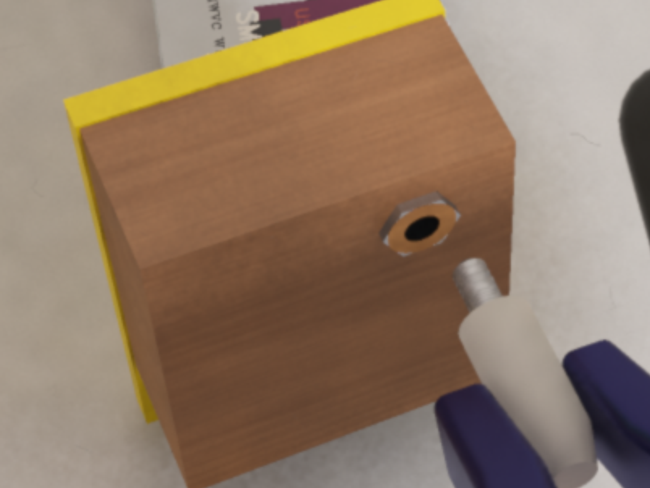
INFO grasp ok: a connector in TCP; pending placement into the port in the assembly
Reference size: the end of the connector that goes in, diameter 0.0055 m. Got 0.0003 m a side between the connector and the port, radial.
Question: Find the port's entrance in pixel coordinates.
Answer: (422, 228)
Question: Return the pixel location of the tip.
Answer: (466, 266)
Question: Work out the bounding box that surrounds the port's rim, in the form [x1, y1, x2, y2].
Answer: [404, 215, 439, 241]
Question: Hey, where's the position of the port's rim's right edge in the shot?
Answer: (439, 219)
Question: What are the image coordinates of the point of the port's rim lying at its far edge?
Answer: (427, 237)
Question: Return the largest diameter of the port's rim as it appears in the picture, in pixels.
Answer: 39 px
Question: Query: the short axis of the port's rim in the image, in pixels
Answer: 21 px
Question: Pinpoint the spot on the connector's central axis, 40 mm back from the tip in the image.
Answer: (573, 475)
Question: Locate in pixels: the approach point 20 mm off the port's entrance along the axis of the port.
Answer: (474, 326)
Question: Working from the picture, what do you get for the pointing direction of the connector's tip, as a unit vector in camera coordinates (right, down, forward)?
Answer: [-0.41, -0.75, 0.52]
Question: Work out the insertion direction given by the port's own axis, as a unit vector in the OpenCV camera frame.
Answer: [-0.43, -0.75, 0.49]
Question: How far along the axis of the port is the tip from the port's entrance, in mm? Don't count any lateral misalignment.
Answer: 11 mm
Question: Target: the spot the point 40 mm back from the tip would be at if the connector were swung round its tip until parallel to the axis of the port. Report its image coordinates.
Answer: (580, 476)
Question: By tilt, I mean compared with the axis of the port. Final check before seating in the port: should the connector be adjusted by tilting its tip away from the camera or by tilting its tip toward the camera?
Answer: It should be adjusted by tilting its tip 2° toward the camera.
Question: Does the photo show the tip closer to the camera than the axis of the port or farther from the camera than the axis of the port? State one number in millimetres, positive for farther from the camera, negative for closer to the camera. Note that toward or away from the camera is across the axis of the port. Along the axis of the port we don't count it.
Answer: -1
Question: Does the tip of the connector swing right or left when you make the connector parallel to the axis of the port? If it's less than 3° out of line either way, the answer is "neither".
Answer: neither
